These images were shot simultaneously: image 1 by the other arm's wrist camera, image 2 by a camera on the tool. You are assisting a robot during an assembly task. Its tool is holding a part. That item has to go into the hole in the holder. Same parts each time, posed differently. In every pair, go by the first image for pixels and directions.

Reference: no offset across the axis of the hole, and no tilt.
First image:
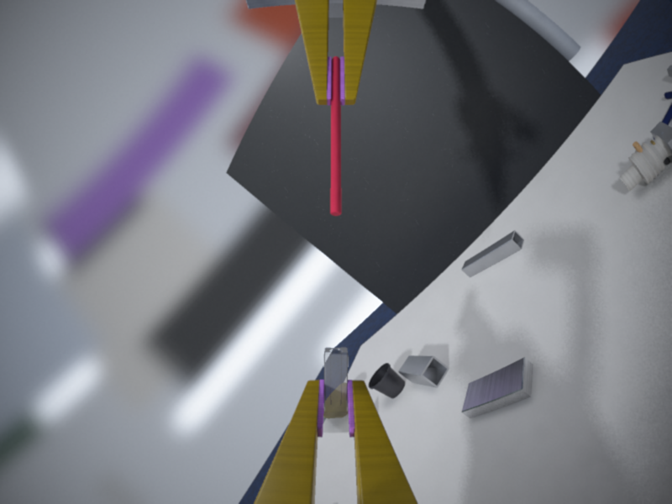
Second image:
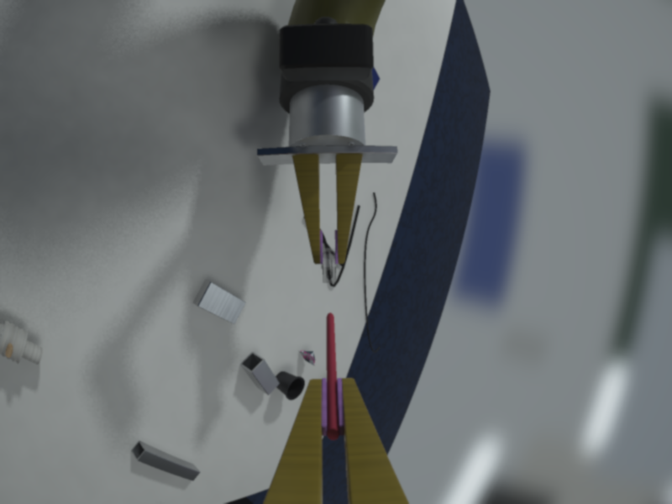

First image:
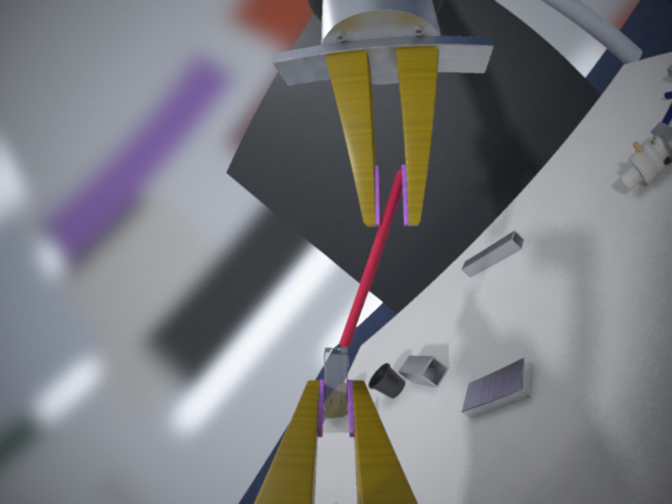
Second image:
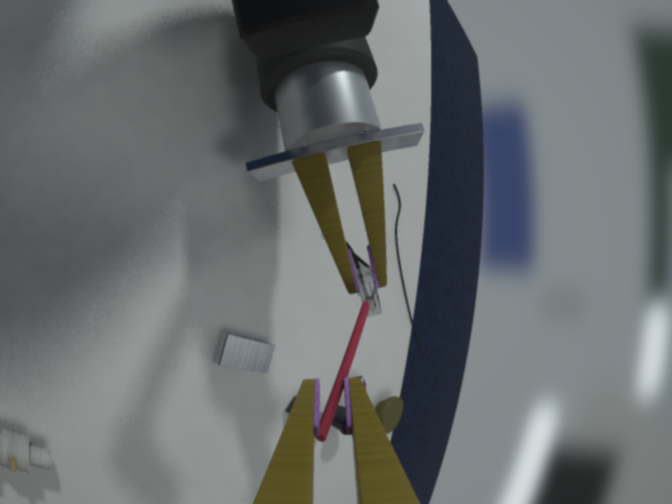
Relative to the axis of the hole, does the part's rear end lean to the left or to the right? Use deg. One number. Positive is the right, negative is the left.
+19.5
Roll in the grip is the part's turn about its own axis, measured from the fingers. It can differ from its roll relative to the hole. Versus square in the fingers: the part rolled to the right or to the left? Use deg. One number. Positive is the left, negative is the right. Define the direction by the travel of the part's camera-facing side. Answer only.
-1.6

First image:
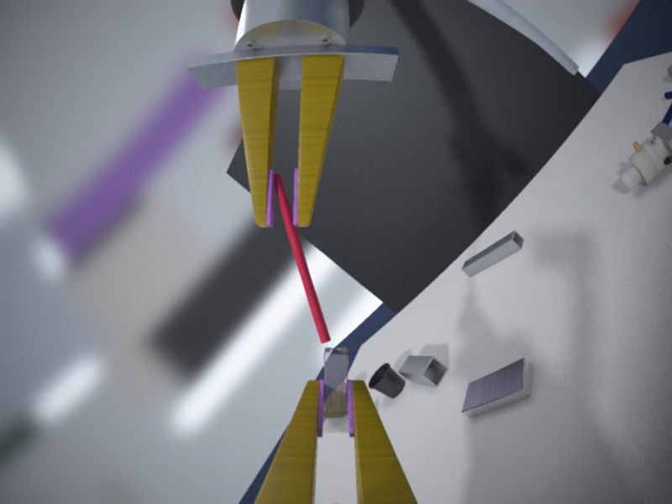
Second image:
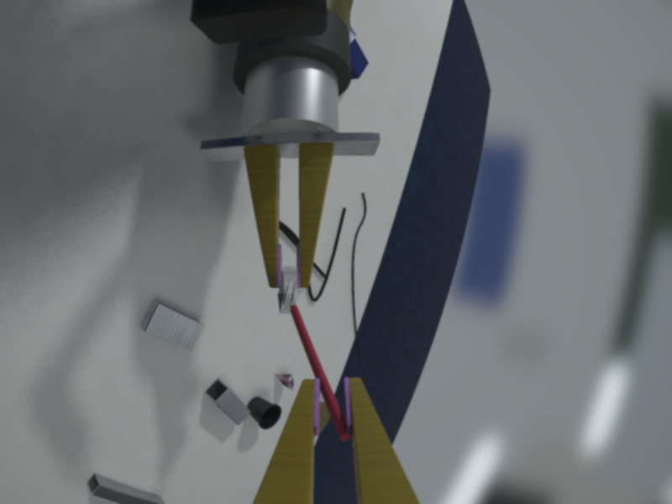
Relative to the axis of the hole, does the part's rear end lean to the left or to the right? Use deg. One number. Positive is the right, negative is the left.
-17.6
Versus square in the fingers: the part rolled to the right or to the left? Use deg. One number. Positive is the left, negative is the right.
+1.4

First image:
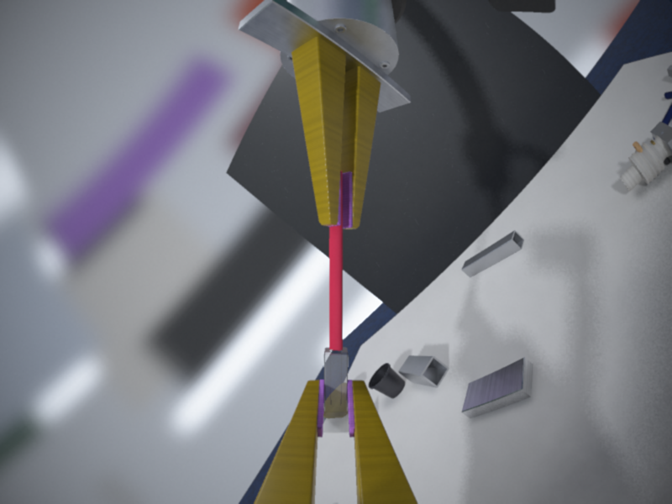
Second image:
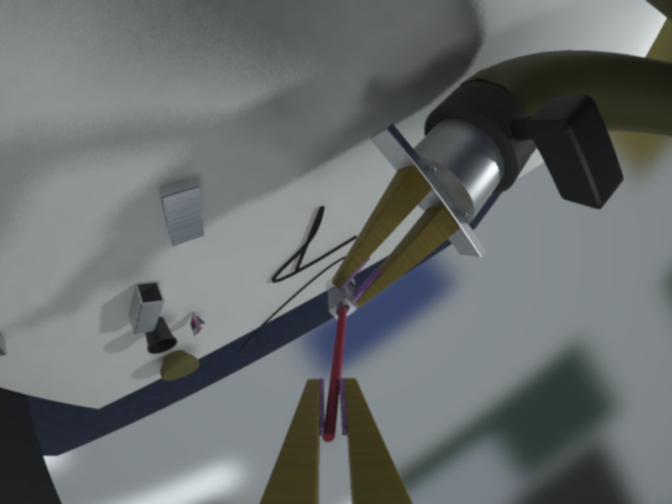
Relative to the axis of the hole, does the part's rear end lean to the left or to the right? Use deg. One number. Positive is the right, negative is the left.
+0.1
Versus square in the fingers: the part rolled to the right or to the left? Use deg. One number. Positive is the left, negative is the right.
+13.7

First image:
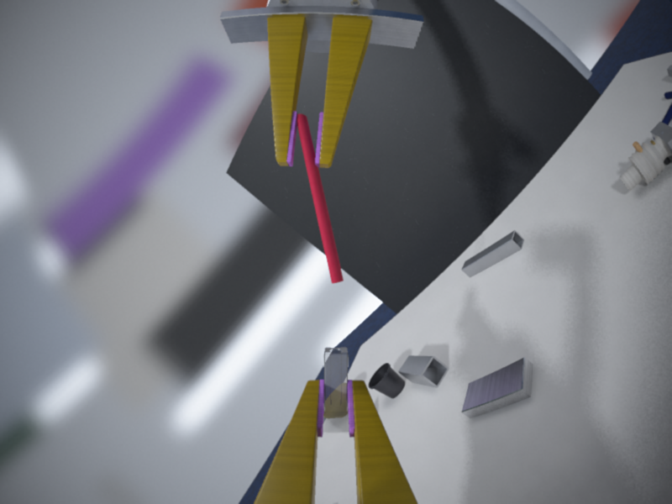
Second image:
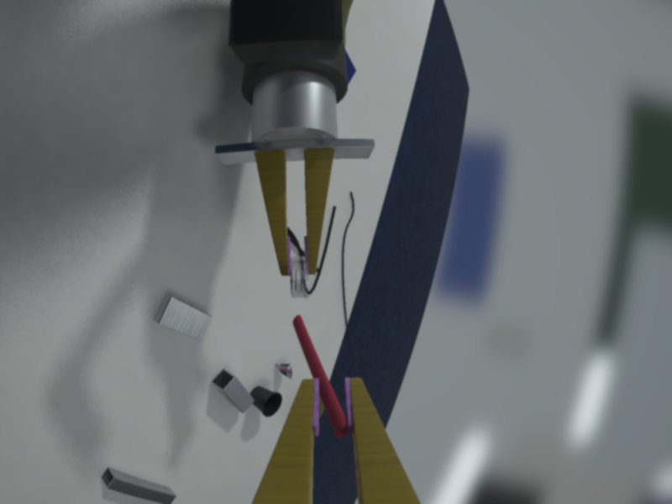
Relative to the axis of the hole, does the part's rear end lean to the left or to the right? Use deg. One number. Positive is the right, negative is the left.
-12.6
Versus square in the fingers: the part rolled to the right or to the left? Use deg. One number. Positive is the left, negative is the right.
+25.6

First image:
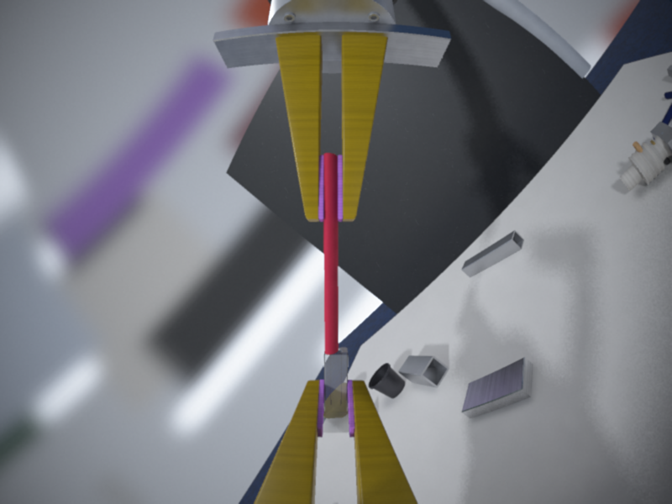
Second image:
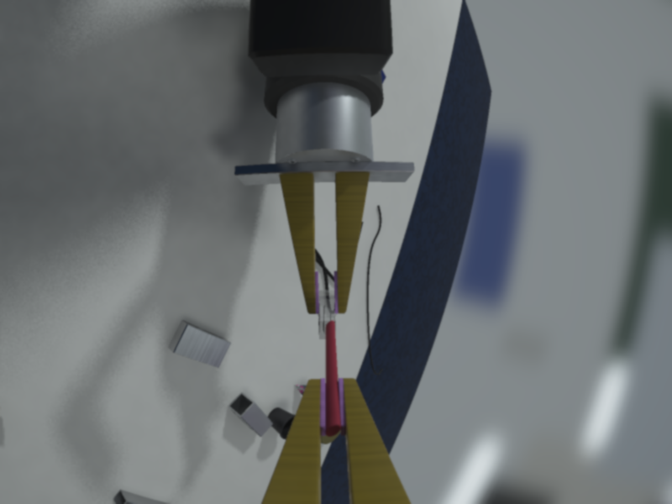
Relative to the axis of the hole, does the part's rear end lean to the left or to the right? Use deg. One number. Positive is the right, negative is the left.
-0.2
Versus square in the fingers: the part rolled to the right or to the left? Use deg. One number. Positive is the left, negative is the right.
+30.8
